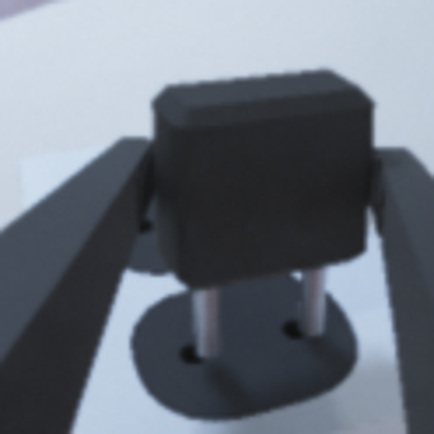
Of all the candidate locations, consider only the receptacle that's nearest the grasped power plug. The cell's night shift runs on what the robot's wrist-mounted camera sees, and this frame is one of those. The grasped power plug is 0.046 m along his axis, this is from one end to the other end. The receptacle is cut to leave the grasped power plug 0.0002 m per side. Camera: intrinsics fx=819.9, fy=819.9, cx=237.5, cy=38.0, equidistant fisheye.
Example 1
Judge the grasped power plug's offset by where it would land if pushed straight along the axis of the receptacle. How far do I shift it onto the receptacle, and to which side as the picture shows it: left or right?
3 mm to the left

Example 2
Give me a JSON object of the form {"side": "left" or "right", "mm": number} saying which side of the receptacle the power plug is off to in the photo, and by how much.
{"side": "right", "mm": 3}

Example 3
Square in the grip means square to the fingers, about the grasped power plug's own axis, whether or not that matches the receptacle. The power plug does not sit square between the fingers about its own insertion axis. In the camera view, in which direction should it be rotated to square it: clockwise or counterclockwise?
Clockwise

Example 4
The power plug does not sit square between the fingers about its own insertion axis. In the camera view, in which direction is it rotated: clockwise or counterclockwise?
Counterclockwise

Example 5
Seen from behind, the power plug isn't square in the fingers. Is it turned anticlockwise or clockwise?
anticlockwise

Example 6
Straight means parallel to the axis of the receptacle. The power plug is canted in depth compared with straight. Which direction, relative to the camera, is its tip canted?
Toward the camera

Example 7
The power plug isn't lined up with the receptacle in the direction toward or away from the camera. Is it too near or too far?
Too near

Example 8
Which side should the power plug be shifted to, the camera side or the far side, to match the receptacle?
The far side, 2 mm.

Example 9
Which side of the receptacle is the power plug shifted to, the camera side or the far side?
The camera side, 2 mm.

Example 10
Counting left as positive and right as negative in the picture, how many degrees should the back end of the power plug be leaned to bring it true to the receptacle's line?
-2°

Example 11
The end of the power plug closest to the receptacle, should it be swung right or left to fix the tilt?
It should be swung left.
